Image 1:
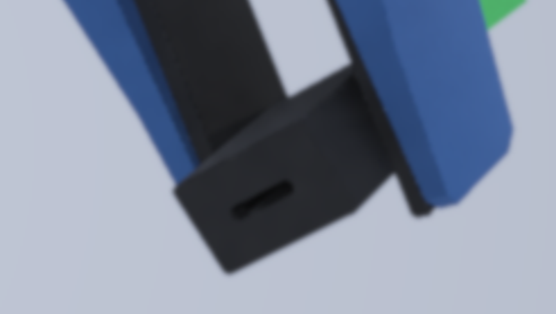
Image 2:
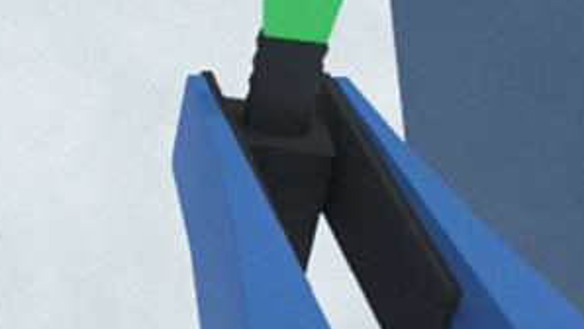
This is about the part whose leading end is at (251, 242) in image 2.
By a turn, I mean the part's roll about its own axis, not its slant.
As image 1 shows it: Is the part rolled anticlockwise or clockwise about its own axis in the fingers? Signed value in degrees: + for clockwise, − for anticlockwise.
-12
